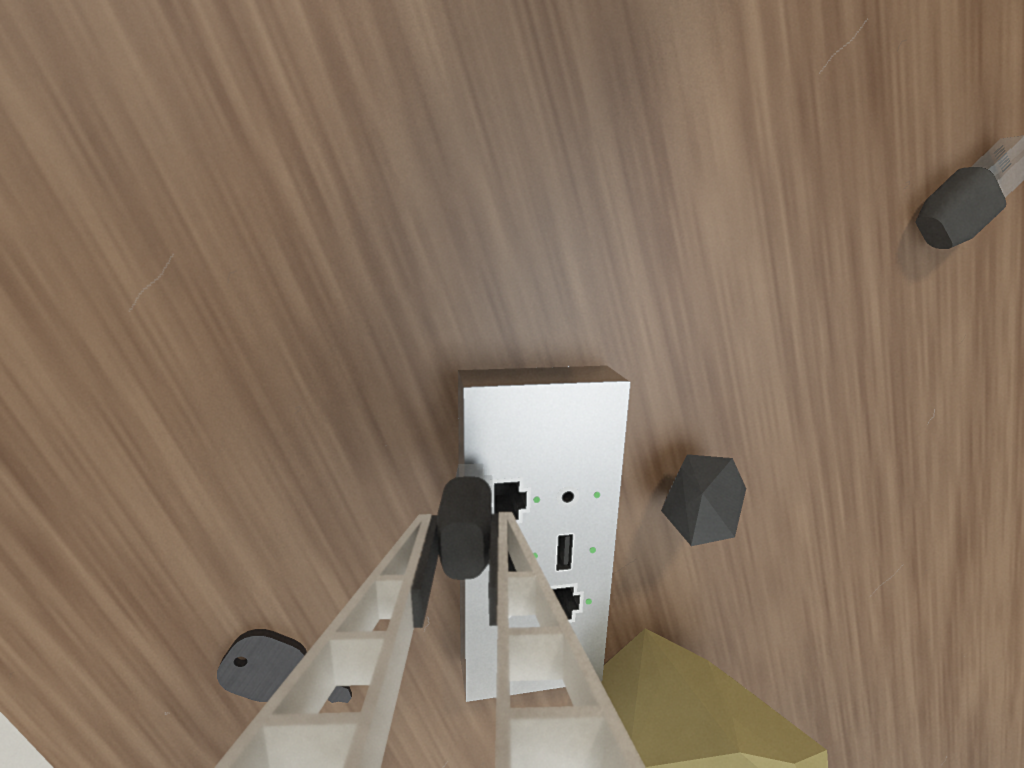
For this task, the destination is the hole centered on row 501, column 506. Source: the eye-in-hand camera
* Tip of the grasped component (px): [471, 483]
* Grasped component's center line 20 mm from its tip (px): [466, 519]
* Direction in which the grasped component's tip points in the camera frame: [-0.01, -0.23, 0.97]
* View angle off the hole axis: 32°
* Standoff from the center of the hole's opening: 2.6 mm
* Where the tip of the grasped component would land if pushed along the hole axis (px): [470, 479]
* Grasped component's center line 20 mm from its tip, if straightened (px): [482, 524]
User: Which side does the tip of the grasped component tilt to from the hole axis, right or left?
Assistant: Right
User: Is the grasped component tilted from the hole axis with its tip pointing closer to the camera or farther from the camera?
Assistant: Farther
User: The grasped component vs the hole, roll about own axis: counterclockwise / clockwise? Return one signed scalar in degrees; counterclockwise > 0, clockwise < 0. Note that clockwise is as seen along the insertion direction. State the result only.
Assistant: 2
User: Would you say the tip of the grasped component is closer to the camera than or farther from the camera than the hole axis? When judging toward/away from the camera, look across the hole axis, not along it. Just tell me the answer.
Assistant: Closer
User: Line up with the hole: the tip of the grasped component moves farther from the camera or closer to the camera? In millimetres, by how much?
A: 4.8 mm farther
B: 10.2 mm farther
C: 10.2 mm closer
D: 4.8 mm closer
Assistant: B
